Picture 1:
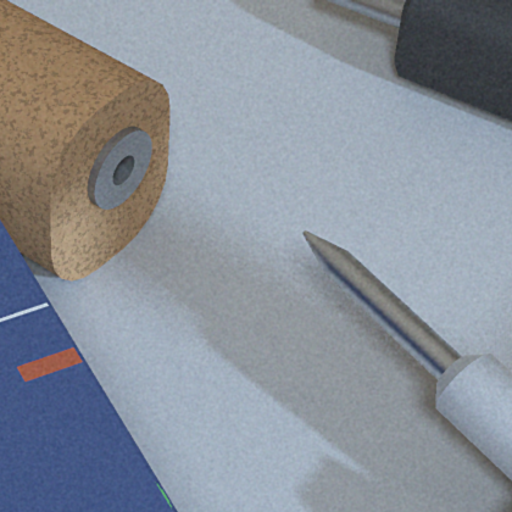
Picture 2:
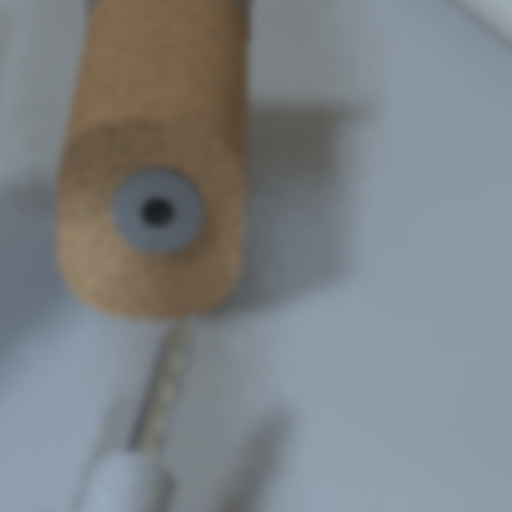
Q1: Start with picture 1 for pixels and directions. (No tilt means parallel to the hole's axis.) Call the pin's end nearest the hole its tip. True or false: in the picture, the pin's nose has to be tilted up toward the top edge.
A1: False
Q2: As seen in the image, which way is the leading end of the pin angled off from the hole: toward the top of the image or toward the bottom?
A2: top
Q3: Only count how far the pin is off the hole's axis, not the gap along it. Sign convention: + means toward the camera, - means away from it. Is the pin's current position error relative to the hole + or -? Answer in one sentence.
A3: The error is -.
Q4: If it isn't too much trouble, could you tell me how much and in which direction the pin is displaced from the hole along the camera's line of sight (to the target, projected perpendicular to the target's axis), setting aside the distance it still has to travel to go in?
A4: 2.1 mm away from the camera
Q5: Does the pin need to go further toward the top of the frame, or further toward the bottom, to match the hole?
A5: Further toward the bottom
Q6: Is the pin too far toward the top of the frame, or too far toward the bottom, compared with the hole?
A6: Too far toward the top
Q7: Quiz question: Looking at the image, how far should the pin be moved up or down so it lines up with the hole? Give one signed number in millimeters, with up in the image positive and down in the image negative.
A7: -4.9 mm
